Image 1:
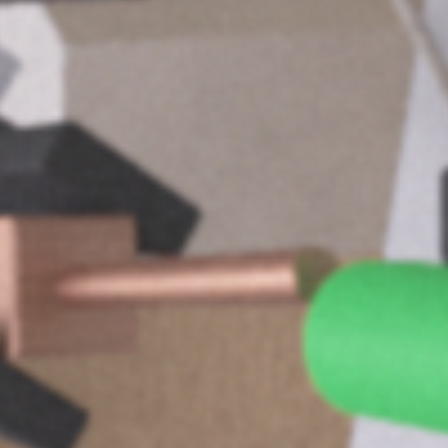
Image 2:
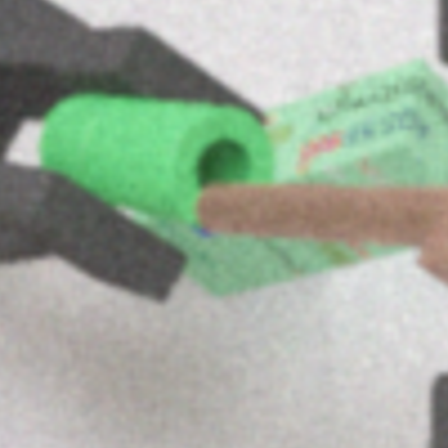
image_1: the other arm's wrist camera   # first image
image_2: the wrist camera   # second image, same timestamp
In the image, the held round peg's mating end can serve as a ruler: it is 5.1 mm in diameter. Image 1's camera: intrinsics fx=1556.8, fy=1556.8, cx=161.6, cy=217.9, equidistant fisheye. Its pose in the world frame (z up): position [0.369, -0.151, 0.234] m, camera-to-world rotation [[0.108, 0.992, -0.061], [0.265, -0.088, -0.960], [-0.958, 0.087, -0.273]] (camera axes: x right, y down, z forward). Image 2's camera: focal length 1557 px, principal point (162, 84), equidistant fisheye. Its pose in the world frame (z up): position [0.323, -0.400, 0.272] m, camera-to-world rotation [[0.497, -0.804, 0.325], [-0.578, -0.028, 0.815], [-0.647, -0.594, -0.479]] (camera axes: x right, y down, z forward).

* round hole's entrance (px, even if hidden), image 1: (371, 338)
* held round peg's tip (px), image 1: (317, 275)
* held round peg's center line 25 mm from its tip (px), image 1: (182, 282)
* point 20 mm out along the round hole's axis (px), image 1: (260, 323)
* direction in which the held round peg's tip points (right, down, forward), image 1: [0.45, -0.06, -0.89]
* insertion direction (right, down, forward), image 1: [0.40, 0.00, -0.92]
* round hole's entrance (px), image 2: (224, 169)
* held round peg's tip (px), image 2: (217, 208)
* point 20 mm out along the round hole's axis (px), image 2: (323, 185)
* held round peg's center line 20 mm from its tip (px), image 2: (317, 212)
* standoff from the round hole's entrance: 6.2 mm
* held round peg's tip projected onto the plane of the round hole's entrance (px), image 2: (190, 202)
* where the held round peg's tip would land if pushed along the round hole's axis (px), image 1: (354, 278)
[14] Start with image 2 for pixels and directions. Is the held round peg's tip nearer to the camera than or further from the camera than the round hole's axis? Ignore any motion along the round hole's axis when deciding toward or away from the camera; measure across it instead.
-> nearer
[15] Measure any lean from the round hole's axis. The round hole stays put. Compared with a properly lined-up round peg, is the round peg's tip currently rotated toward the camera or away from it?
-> The tip is rotated 1.7° away from the camera.
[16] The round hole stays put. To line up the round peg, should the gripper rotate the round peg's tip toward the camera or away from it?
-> Rotate the tip 1.7° toward the camera.
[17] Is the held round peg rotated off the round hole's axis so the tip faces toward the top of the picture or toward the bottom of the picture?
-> down
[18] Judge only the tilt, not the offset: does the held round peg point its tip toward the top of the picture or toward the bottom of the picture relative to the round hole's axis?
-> down
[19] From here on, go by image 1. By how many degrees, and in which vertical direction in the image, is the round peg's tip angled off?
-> 3.6° up
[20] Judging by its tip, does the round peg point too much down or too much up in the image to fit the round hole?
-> up
